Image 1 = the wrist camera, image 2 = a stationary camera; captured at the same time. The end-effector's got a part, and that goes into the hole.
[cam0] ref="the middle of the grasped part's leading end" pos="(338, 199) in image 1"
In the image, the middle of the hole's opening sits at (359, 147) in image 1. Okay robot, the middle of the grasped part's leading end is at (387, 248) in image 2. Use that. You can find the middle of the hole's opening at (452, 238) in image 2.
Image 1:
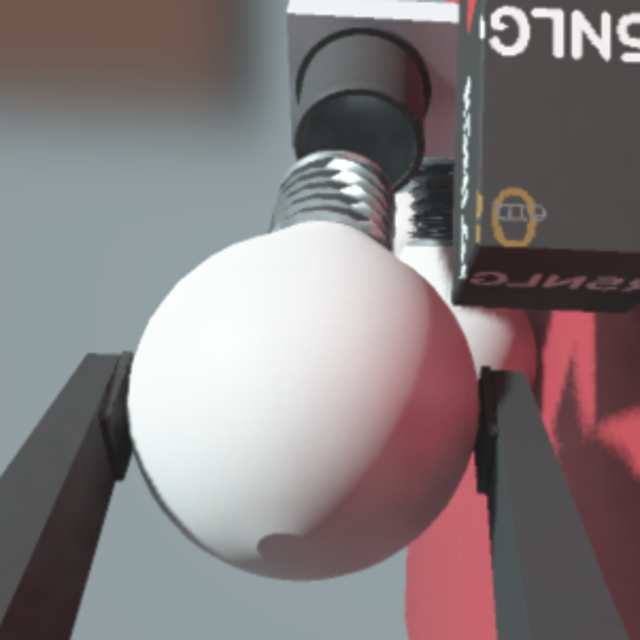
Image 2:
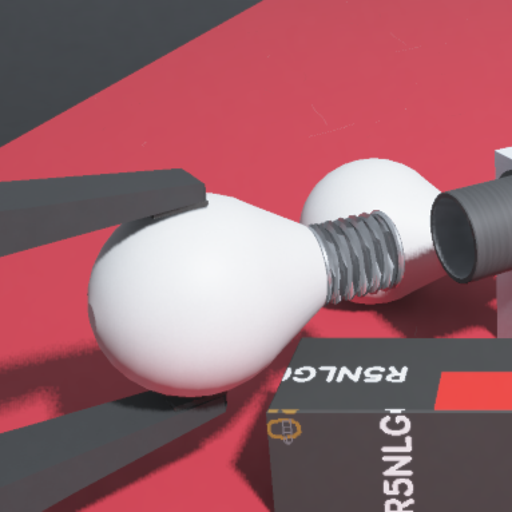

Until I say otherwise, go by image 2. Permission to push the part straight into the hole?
No. Shift the part 2.2 mm down in the image and 3.6 mm farther from the camera. Then guide it straight in.
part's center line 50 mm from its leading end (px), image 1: (313, 363)
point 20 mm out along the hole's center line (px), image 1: (355, 195)
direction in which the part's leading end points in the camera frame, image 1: [0.03, -0.69, 0.73]
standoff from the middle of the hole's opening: 25.1 mm
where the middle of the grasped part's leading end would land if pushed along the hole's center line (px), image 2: (456, 230)
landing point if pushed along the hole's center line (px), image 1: (344, 138)
